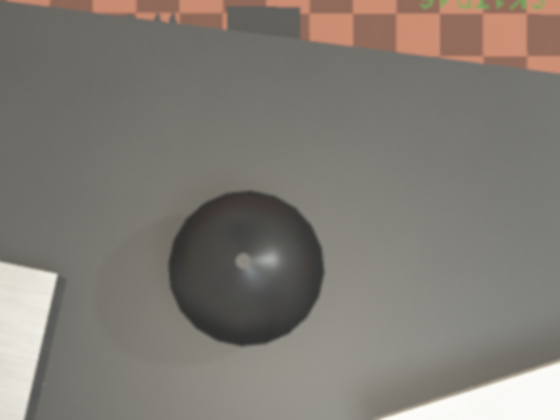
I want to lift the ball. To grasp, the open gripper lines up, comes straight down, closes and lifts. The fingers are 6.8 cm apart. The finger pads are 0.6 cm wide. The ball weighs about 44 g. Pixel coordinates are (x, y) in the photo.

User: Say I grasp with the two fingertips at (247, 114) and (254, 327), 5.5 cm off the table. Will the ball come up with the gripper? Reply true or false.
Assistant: false
